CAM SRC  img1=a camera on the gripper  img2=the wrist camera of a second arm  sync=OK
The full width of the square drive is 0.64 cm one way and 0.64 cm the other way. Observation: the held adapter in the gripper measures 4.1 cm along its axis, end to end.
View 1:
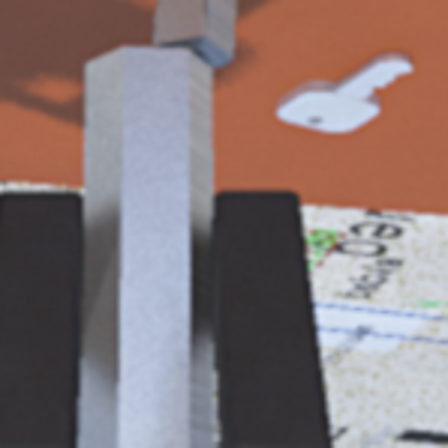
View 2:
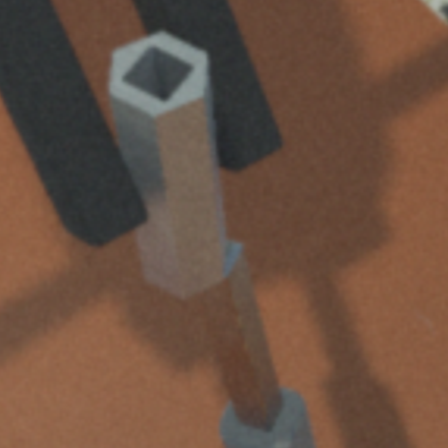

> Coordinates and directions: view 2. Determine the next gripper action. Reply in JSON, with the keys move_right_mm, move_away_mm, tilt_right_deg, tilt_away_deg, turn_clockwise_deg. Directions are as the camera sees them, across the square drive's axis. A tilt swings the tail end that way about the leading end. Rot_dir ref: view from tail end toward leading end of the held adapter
{"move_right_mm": 4.3, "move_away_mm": 1.0, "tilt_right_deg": -5, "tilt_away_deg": 4, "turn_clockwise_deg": -10}
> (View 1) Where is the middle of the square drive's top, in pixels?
x=192, y=61
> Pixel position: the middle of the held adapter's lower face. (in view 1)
x=149, y=63
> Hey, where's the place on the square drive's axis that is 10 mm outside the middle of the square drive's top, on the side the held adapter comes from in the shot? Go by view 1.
x=186, y=150
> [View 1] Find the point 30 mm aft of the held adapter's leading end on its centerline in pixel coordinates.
x=147, y=355
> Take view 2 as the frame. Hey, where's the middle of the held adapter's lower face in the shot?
x=186, y=262
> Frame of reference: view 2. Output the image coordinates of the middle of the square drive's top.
x=214, y=251
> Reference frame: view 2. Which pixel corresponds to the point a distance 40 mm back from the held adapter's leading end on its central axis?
x=159, y=77
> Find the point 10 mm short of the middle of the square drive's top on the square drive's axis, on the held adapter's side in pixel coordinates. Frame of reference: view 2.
x=201, y=209
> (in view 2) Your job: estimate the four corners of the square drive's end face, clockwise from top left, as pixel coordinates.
x=205, y=233, x=237, y=242, x=223, y=270, x=190, y=261
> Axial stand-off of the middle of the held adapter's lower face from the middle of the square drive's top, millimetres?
0.9 mm
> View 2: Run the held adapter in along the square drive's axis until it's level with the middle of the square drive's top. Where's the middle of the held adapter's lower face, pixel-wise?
x=187, y=265
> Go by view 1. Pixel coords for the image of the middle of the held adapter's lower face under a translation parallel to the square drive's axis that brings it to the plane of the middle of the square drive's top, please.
x=150, y=56
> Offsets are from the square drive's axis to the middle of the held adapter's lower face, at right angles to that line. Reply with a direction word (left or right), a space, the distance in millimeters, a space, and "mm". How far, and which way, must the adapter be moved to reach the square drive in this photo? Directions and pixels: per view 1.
right 4.4 mm
